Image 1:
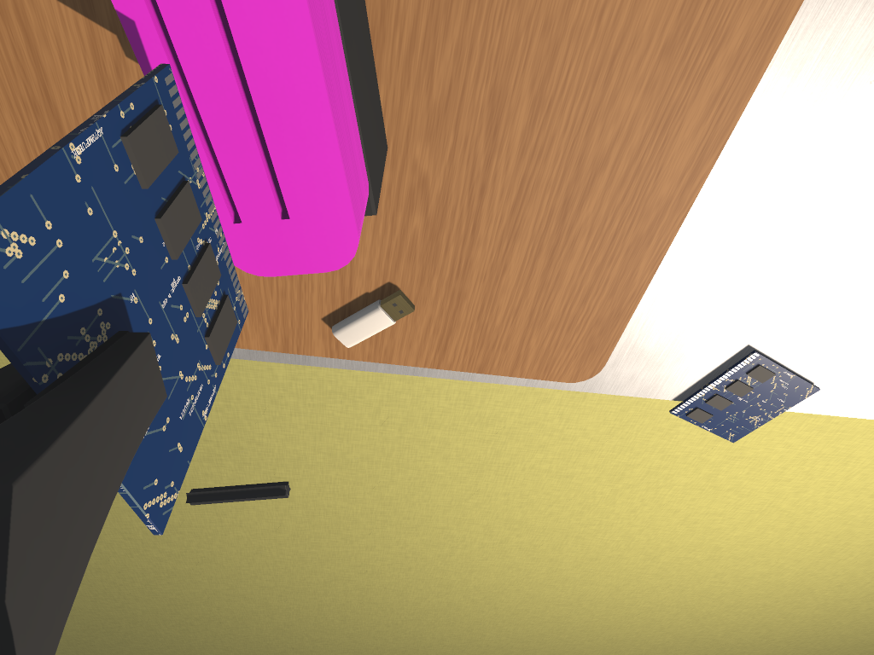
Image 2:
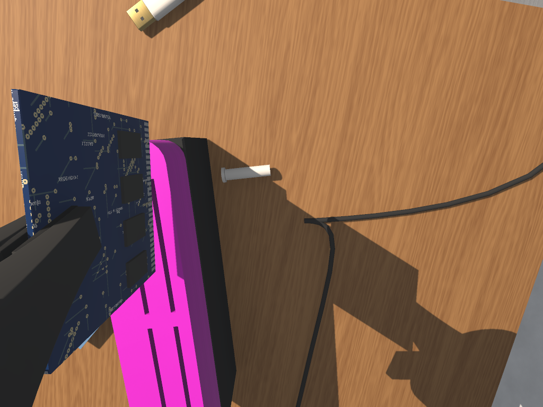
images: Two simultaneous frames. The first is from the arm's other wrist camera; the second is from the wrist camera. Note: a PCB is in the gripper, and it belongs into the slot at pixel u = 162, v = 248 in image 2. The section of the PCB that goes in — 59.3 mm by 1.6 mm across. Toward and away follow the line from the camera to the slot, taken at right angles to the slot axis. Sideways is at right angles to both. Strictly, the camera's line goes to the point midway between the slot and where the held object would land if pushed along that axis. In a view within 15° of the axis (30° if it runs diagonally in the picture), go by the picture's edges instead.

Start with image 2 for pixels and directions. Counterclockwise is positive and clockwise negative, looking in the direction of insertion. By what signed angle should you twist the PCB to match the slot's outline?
+6°
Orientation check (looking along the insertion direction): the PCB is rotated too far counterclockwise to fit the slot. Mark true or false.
False
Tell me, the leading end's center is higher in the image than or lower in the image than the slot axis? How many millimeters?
Higher, 22.6 mm
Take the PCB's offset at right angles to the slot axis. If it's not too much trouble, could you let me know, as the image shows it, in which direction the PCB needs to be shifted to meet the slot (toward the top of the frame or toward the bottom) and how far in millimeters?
Toward the bottom of the frame, 22.6 mm
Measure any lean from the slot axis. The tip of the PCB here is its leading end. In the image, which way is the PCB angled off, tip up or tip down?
Tip down
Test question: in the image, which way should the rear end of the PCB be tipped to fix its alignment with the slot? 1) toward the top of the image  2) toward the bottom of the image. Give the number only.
2
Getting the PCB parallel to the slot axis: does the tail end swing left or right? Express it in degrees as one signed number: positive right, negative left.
+1
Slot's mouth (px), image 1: (186, 91)
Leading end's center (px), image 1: (213, 209)
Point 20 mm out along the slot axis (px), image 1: (143, 126)
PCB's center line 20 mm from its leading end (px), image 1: (181, 262)
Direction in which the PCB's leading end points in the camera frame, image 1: [-0.03, -0.68, 0.73]
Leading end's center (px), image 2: (150, 199)
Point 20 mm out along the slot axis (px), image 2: (143, 267)
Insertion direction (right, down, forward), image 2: [0.00, -0.19, 0.98]
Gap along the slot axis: 6.7 mm
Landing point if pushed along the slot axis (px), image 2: (156, 196)
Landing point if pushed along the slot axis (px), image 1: (222, 196)
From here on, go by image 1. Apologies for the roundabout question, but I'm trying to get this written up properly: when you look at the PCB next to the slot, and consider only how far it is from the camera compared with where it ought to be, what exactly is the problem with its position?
It's too far from the camera
